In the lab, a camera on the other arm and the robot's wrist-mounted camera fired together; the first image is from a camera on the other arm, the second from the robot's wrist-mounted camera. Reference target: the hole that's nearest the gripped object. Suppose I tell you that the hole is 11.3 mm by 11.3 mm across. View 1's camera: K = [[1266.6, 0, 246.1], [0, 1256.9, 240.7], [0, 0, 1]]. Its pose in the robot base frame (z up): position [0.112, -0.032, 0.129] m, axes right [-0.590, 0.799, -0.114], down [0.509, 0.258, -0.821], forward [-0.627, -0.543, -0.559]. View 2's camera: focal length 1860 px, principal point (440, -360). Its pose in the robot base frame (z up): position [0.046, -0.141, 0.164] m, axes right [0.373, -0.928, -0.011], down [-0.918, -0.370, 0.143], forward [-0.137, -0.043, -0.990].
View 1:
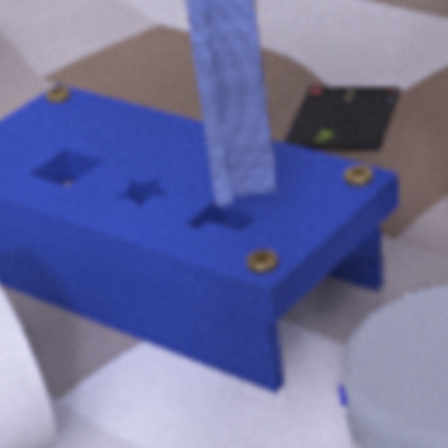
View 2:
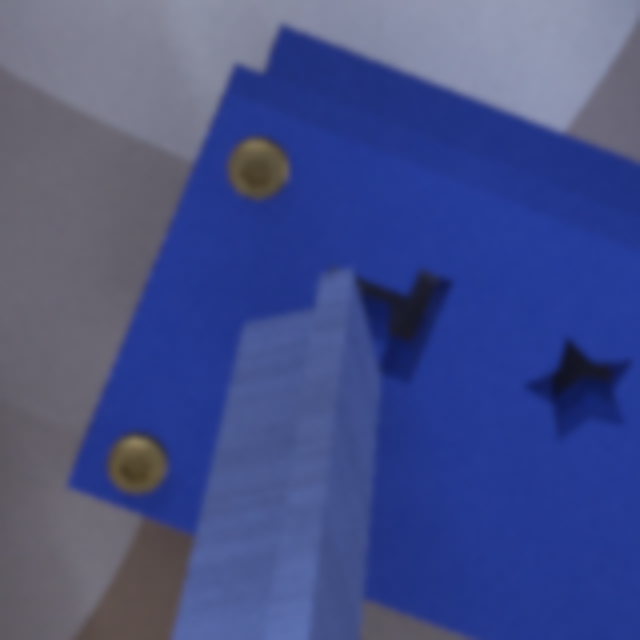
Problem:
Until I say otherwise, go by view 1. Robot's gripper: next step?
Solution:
Turn the gripped object 35.2° clockwise, as seen from its rear end. Move the gripped object 4.7 mm left and 4.0 mm away from the camera. Then slide it straight in.
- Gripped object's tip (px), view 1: (246, 186)
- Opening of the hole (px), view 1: (225, 217)
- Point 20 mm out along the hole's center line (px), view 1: (212, 126)
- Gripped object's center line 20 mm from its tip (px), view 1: (233, 91)
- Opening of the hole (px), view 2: (376, 311)
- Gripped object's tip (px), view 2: (308, 335)
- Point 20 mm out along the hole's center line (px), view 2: (365, 430)
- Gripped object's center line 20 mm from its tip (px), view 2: (288, 464)
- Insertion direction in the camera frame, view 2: [0.01, -0.14, 0.99]
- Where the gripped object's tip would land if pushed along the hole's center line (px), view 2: (315, 289)
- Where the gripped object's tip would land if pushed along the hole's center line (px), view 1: (252, 224)
